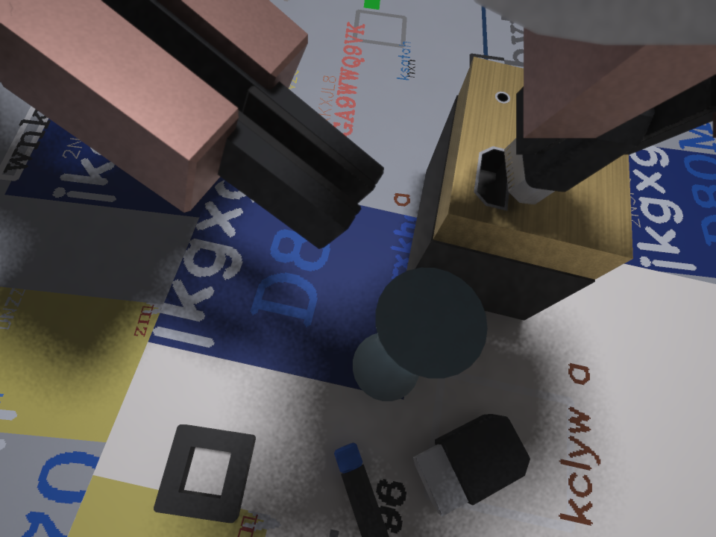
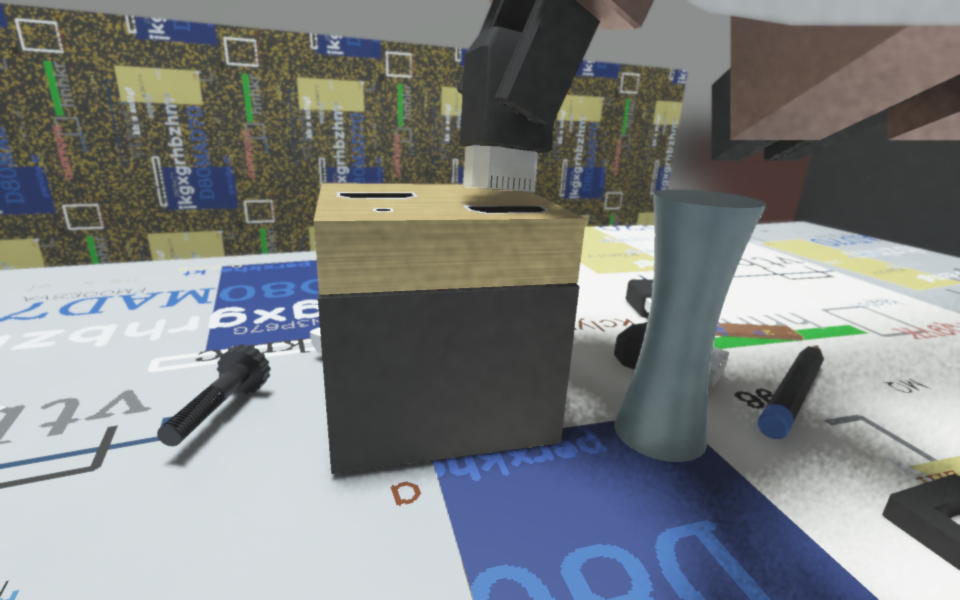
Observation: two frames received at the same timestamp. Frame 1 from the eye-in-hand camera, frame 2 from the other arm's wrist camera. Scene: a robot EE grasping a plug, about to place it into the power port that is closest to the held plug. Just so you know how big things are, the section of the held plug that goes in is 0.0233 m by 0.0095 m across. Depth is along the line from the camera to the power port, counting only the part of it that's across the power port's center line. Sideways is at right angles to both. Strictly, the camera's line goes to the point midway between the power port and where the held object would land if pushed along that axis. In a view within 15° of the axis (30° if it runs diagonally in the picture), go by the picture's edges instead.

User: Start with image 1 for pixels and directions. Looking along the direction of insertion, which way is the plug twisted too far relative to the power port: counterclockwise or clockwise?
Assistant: counterclockwise
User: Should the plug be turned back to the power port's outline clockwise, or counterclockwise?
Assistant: clockwise
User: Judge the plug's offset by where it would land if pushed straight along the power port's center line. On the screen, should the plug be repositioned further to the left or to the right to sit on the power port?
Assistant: It should be repositioned further to the left.
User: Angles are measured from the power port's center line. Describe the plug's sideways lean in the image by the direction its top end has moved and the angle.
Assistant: Right, 10°
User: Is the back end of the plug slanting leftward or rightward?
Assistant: It slants rightward.
